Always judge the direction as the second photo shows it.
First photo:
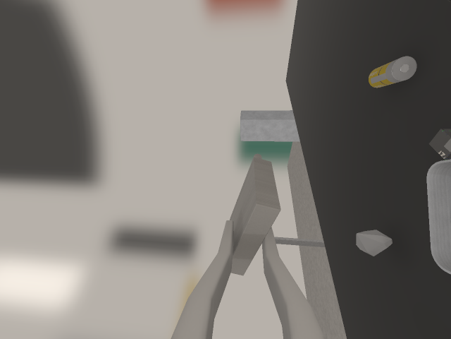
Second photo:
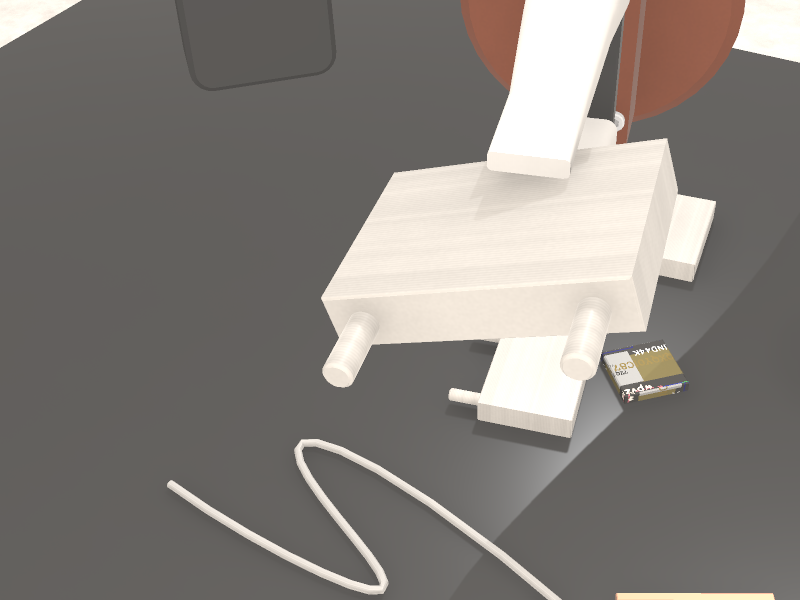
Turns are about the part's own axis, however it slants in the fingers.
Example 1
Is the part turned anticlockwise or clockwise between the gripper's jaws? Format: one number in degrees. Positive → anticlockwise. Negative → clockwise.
17
